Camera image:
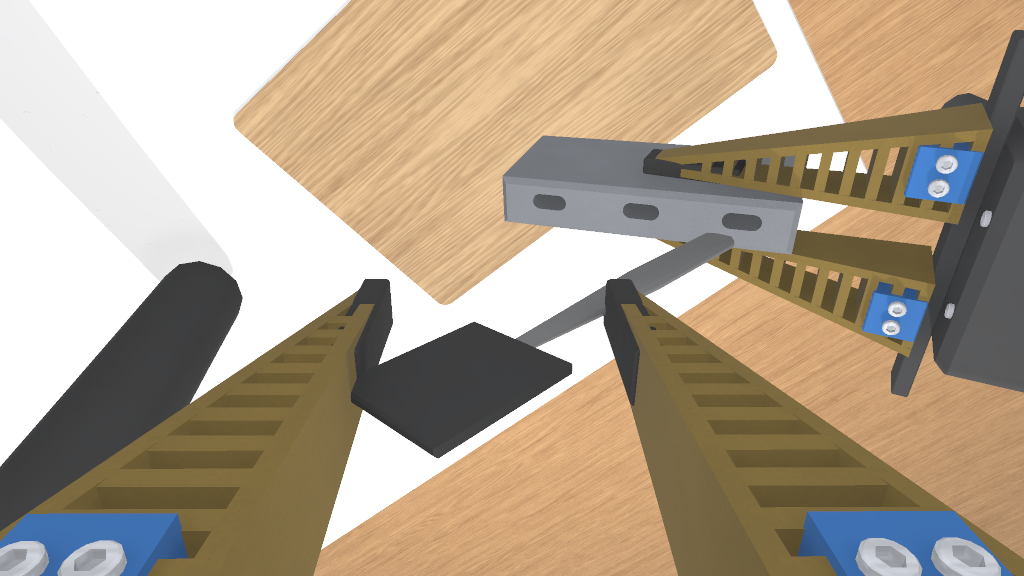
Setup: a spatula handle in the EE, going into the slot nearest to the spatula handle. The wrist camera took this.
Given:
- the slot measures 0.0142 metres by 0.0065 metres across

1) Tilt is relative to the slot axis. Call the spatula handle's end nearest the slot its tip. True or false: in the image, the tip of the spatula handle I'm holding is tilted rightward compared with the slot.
True
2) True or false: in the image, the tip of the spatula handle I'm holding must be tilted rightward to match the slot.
False
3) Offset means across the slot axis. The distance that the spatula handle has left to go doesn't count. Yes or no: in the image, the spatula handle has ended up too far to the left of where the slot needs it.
Yes
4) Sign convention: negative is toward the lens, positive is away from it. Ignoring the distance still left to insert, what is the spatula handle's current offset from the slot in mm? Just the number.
-0.8
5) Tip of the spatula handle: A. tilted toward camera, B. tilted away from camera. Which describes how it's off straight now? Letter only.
B
